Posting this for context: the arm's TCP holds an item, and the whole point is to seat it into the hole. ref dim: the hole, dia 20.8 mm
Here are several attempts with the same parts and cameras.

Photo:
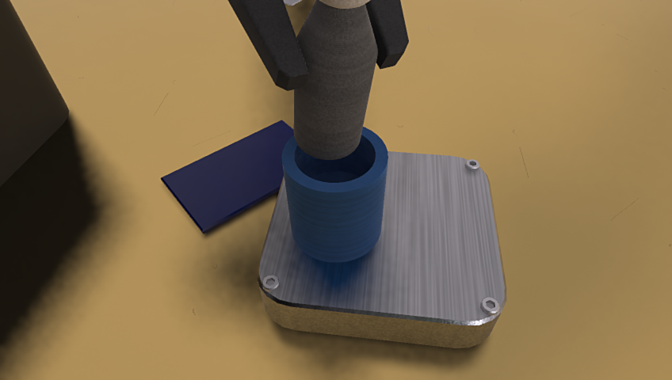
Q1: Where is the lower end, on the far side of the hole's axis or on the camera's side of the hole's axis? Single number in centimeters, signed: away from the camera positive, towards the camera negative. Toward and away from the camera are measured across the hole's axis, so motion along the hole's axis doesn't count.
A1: 0.52

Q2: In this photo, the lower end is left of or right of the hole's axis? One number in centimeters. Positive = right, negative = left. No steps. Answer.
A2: -0.18

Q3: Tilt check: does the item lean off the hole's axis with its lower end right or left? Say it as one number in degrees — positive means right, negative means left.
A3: -5
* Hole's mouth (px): [334, 154]
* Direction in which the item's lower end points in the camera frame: [-0.08, 0.53, 0.84]

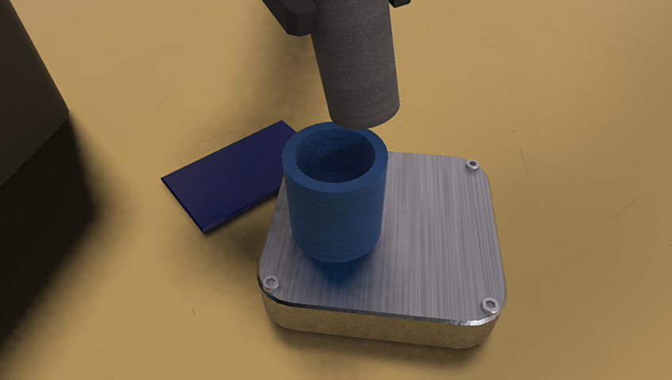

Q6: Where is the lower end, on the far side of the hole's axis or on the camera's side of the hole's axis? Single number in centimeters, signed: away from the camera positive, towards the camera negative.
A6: 0.46

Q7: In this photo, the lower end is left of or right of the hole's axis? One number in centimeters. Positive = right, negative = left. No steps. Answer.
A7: 0.73

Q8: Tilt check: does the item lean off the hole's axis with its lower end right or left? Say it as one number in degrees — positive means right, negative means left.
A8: 10
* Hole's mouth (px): [334, 154]
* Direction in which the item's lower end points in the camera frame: [0.19, 0.72, 0.66]

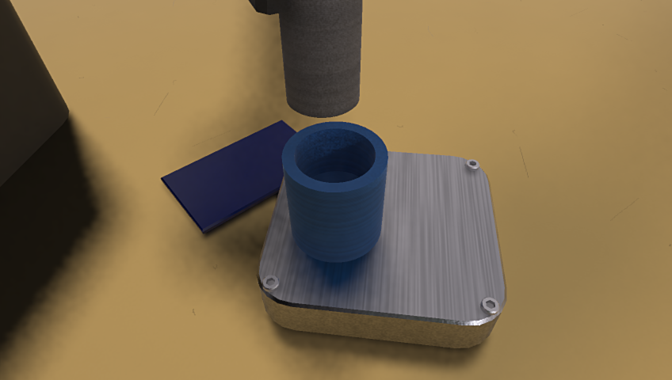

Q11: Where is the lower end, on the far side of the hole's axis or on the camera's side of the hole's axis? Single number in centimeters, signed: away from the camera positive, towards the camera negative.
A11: 0.38

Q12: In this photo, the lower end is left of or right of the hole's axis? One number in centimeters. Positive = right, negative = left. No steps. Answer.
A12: -0.25

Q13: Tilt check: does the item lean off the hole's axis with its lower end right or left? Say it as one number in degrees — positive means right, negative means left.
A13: 0
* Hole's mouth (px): [334, 154]
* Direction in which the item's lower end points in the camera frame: [0.01, 0.74, 0.67]

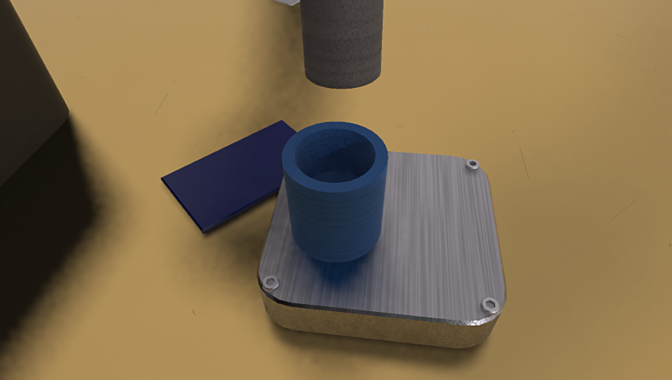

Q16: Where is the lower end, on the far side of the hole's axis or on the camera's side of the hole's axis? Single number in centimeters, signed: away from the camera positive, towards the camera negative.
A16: 0.46

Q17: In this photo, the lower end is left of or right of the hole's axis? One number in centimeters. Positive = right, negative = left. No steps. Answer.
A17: 0.21

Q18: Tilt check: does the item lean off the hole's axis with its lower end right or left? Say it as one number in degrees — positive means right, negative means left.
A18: 1
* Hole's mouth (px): [334, 154]
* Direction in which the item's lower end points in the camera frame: [0.02, 0.79, 0.61]

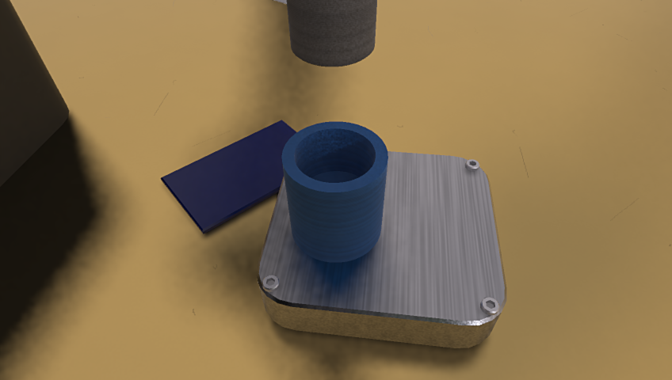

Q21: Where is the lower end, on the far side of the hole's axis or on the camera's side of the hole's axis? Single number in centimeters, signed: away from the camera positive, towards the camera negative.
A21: 0.00

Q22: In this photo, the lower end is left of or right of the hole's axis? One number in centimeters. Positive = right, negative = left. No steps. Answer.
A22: 0.00

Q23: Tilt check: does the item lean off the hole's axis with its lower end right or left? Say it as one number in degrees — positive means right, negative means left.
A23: 0
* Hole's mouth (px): [334, 154]
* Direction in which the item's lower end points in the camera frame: [0.01, 0.69, 0.72]

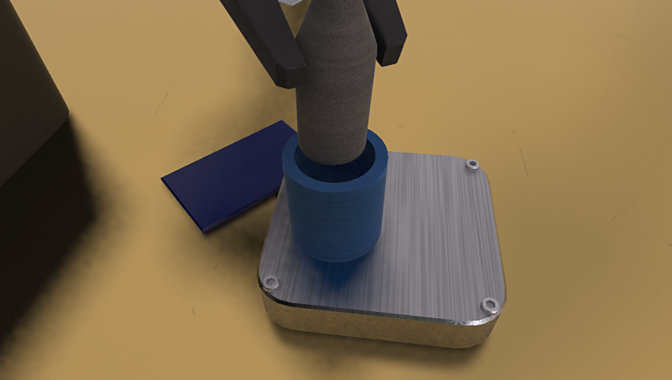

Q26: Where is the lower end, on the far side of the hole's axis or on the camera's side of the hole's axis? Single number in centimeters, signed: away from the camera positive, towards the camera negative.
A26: 0.26

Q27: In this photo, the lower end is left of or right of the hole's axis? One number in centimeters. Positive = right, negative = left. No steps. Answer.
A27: -0.07

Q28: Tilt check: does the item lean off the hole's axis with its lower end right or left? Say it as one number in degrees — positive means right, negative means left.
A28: -3
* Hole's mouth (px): [334, 154]
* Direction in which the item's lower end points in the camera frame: [-0.03, 0.63, 0.78]

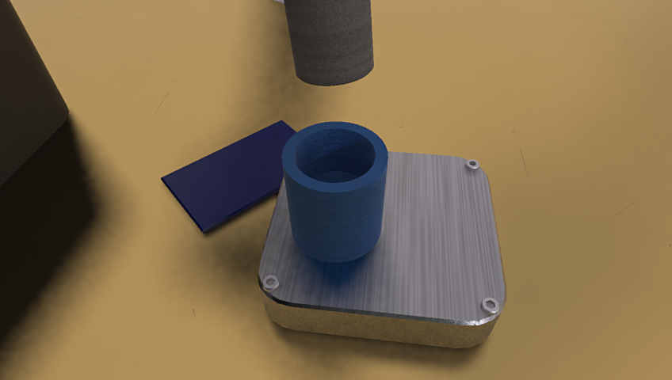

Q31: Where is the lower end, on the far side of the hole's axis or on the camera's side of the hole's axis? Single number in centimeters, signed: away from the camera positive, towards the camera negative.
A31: 0.20

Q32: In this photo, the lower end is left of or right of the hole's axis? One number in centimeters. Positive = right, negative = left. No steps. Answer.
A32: 0.04

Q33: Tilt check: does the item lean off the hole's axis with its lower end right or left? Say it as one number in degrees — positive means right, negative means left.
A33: 5
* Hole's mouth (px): [334, 154]
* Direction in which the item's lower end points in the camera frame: [0.10, 0.79, 0.61]
